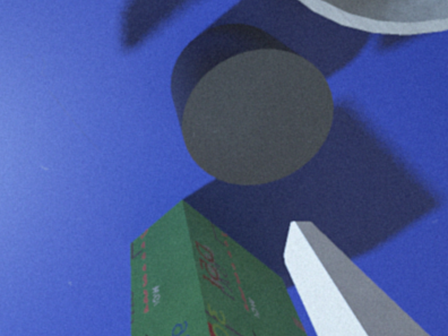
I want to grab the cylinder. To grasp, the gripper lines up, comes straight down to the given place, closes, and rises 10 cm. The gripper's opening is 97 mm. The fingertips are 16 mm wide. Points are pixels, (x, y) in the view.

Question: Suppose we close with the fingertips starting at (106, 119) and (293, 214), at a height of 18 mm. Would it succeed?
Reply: No.
